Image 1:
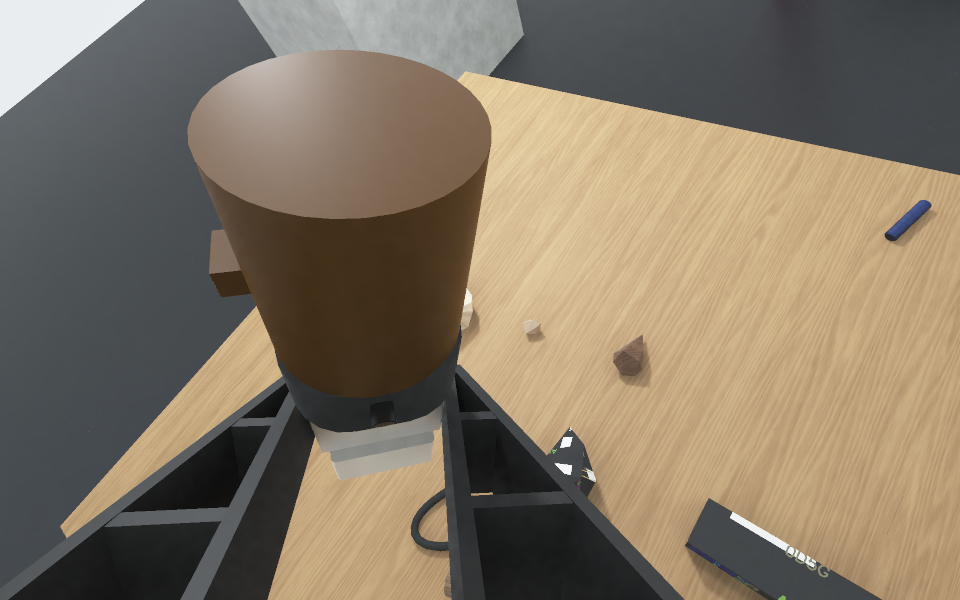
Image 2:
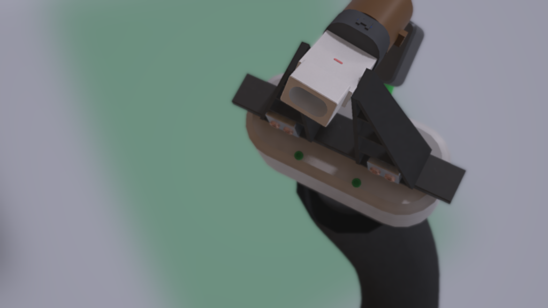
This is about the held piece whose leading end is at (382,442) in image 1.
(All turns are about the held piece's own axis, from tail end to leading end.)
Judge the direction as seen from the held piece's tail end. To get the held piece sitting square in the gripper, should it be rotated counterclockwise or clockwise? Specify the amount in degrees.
10° clockwise
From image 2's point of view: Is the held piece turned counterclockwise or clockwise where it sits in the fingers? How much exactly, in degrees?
10° clockwise
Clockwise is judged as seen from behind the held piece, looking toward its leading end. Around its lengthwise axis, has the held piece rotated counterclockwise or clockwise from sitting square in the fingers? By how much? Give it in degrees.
10° counterclockwise
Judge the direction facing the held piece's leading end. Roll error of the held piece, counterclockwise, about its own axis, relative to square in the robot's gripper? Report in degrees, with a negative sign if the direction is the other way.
-10
